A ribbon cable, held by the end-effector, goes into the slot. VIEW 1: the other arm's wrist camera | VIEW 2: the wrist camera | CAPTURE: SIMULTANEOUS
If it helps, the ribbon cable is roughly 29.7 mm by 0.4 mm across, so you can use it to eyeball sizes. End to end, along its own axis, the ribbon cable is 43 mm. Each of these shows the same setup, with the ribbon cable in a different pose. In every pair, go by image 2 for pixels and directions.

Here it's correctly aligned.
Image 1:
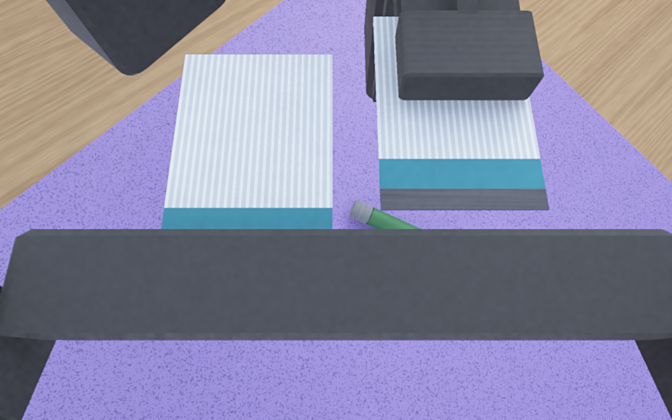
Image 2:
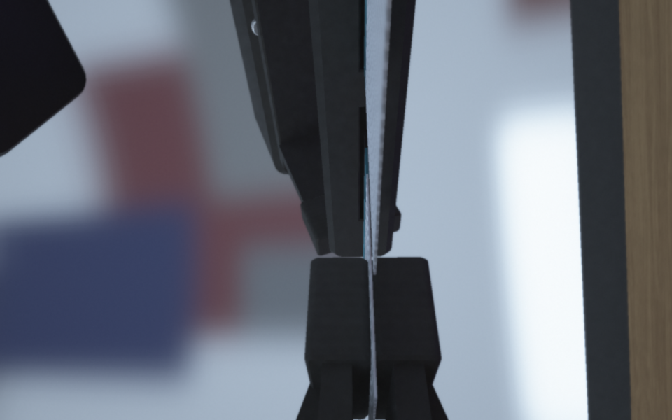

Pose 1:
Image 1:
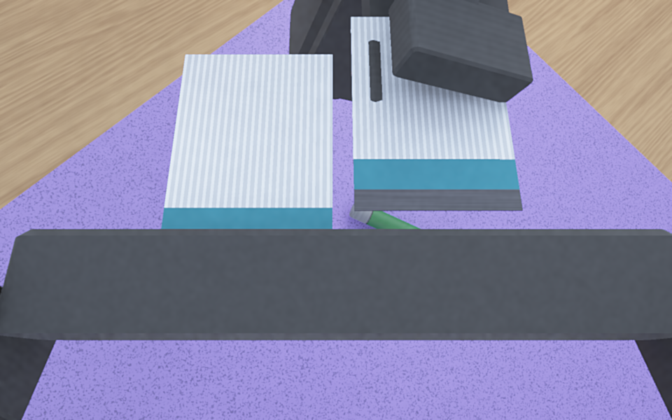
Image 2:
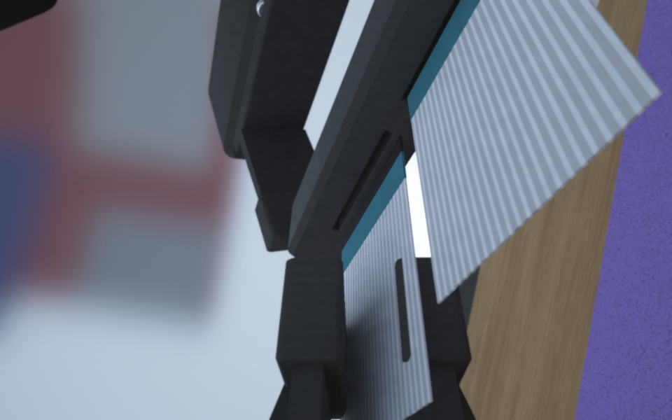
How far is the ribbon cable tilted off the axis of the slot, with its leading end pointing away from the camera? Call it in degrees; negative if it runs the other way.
0
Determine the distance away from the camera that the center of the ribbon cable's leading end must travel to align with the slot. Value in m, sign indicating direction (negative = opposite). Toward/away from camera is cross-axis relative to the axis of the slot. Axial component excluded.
0.0044
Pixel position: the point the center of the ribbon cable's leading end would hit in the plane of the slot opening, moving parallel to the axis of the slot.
(367, 171)
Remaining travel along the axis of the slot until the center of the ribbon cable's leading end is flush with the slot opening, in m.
0.0055 m

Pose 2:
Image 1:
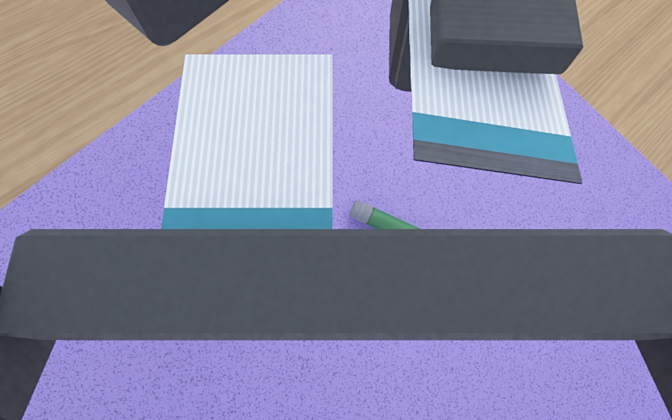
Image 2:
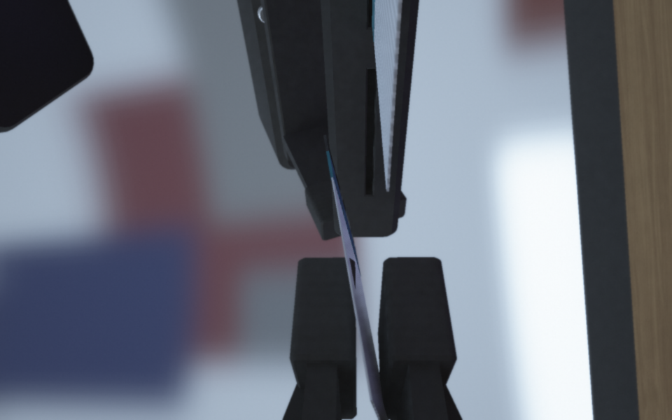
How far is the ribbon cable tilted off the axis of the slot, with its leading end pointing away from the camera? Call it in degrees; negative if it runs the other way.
-3
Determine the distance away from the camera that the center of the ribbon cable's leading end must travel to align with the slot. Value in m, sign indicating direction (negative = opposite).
-0.0046
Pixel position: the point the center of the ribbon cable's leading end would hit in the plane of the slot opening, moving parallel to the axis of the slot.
(341, 158)
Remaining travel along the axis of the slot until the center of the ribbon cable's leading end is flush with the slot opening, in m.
0.0102 m

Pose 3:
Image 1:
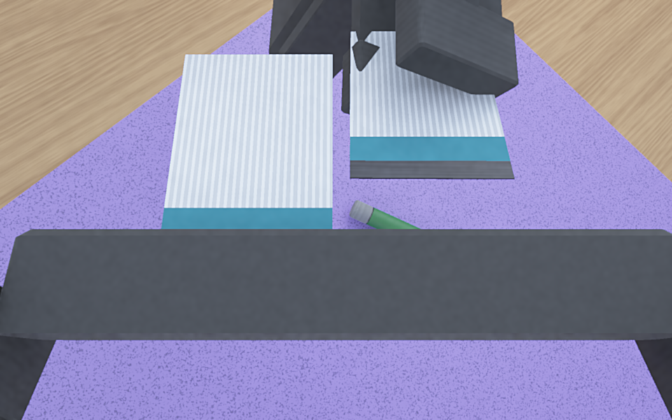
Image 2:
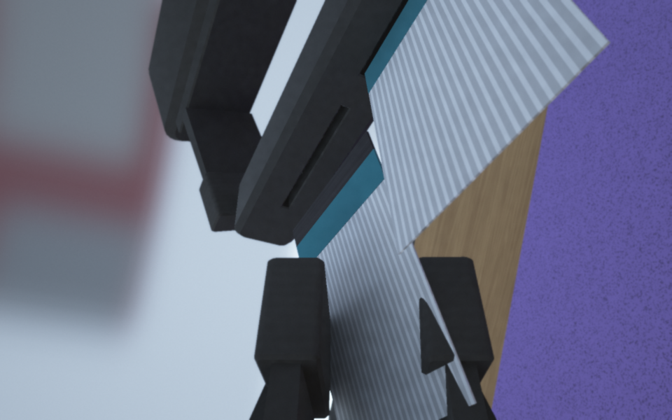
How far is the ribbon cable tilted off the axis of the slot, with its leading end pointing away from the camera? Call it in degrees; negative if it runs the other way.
-7
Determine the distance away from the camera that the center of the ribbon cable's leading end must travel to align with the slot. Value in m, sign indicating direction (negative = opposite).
0.0048
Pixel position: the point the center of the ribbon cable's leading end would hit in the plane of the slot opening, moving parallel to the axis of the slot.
(323, 145)
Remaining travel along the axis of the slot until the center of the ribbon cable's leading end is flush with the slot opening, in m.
0.0117 m

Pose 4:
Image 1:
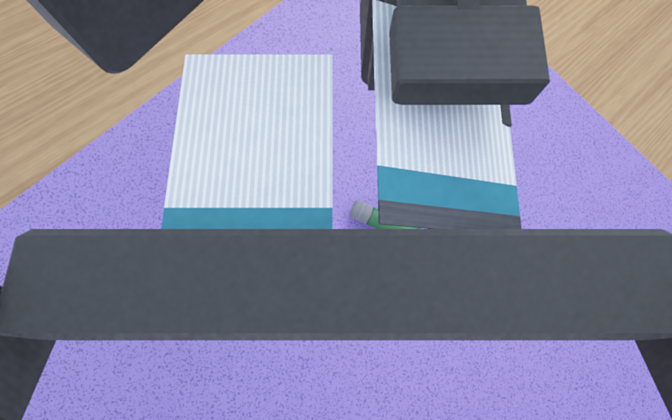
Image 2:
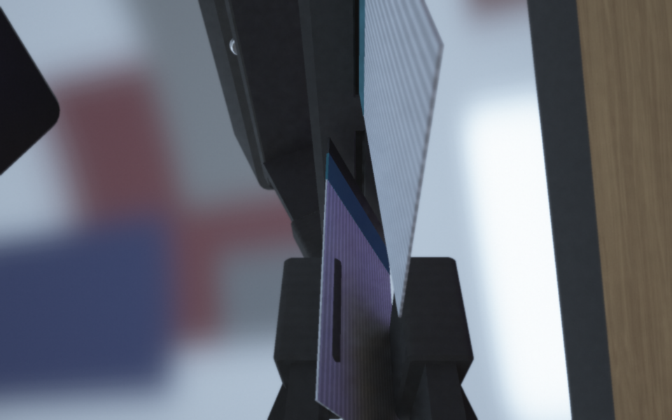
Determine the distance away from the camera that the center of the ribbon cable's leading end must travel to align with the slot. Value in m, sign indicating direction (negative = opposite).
0.0020
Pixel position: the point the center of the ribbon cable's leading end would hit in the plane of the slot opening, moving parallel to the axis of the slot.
(359, 185)
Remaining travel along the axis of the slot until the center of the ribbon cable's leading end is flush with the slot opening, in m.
0.0018 m

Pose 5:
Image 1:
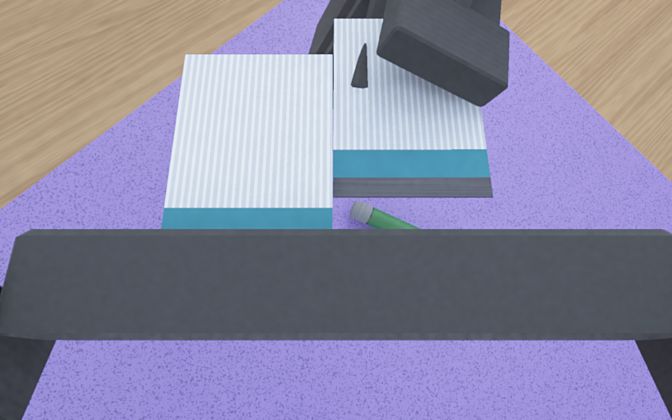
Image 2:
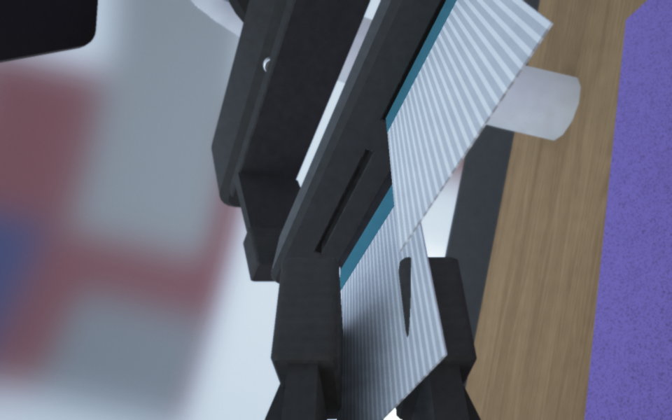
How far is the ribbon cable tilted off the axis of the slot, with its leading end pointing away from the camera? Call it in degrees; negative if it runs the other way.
-1
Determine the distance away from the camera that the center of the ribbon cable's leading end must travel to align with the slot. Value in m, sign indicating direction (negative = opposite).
0.0066
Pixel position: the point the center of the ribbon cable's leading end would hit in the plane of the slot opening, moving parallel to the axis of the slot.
(370, 182)
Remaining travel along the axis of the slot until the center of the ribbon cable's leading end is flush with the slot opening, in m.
0.0093 m
